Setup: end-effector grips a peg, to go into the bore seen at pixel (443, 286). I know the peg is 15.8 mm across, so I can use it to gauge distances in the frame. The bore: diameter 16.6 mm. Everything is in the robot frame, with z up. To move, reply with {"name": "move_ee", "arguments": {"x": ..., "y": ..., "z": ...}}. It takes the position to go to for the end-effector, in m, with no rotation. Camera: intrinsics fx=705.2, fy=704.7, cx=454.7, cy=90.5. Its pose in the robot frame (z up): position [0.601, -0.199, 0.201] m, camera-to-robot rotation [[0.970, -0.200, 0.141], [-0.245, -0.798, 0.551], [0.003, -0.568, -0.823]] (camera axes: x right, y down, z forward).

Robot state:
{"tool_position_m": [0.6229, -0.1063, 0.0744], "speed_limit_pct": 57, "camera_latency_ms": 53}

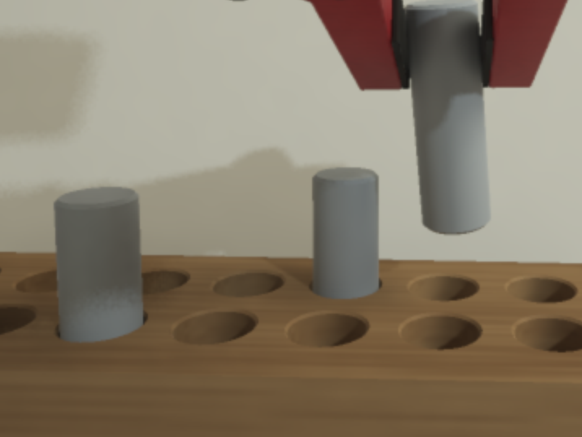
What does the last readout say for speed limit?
57%

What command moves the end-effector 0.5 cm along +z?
{"name": "move_ee", "arguments": {"x": 0.6229, "y": -0.1063, "z": 0.0794}}
